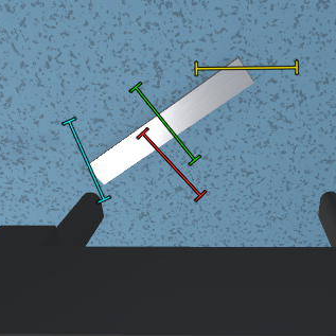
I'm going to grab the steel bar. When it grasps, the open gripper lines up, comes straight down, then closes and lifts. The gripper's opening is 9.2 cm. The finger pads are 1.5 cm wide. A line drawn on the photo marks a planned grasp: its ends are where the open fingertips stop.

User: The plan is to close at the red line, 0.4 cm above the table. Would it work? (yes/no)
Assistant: no
